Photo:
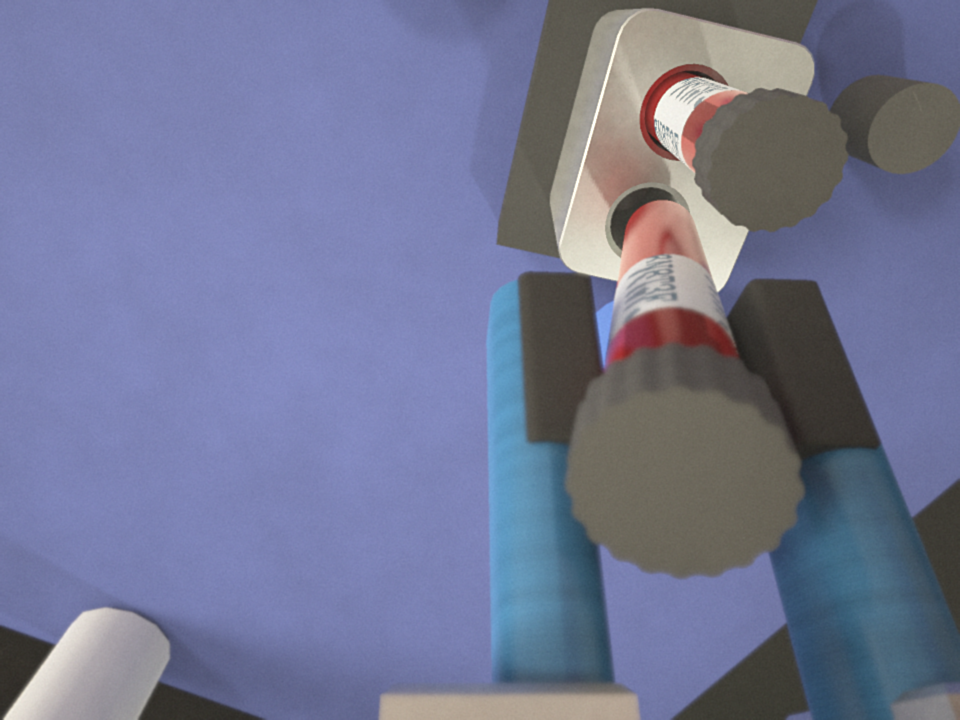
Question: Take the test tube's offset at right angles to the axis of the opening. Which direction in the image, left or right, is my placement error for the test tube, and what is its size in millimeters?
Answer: Right, 1.2 mm

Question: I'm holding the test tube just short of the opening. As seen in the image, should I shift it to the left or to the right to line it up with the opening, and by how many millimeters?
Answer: To the left, 1.2 mm

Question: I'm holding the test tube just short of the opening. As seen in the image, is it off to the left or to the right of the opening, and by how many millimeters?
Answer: To the right, 1.2 mm

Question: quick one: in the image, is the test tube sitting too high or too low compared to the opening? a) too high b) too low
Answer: a

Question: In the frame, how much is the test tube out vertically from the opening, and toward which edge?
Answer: 0.7 mm, toward the top edge

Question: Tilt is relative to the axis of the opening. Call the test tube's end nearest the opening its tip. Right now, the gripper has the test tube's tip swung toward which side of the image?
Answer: Right

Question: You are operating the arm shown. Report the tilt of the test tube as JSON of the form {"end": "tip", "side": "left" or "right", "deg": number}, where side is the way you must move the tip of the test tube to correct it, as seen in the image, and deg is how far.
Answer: {"end": "tip", "side": "left", "deg": 11}

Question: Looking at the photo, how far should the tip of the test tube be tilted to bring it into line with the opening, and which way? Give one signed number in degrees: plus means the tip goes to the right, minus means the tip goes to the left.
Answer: -11°

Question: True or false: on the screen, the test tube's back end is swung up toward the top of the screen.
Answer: True

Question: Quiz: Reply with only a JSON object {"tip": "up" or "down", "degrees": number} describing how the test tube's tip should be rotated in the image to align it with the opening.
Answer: {"tip": "up", "degrees": 5}
